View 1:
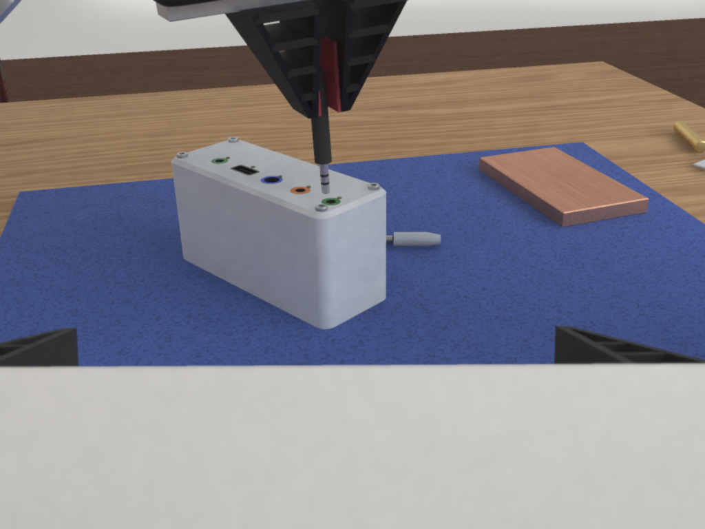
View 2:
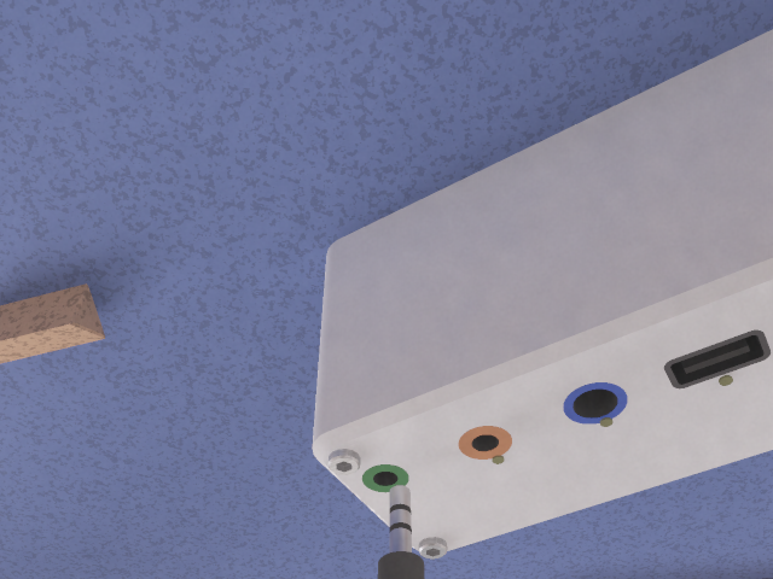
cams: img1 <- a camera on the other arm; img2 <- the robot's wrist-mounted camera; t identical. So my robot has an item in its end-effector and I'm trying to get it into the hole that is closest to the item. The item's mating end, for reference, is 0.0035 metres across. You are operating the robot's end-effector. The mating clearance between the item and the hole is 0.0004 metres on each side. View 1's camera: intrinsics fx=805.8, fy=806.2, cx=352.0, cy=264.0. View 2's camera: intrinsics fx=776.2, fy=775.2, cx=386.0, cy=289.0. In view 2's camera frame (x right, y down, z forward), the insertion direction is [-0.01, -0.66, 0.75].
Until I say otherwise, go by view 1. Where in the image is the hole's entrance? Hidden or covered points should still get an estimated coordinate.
(331, 201)
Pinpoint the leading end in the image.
(325, 192)
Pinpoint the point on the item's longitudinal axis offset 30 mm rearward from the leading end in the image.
(320, 123)
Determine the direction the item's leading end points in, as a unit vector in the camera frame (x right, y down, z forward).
[0.06, 0.88, 0.47]
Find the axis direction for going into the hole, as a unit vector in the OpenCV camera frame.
[0.02, 0.89, 0.45]
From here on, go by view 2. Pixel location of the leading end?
(399, 489)
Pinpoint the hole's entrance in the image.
(385, 478)
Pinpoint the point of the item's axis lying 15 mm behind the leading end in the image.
(401, 570)
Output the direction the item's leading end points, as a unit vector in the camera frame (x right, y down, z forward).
[0.00, -0.62, 0.78]
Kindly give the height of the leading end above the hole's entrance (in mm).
3.3 mm
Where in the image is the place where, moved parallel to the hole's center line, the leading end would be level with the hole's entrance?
(399, 473)
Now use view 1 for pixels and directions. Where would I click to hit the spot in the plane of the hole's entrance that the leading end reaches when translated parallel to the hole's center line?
(326, 200)
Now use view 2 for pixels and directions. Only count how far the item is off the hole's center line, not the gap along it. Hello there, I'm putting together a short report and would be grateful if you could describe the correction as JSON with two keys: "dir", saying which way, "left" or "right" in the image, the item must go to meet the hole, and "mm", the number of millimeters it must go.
{"dir": "left", "mm": 2.4}
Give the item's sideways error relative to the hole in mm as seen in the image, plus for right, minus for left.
+2.4 mm
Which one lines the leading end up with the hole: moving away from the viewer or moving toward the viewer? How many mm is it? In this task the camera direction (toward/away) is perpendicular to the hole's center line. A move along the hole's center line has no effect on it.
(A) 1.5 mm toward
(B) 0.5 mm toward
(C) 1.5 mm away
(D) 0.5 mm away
C
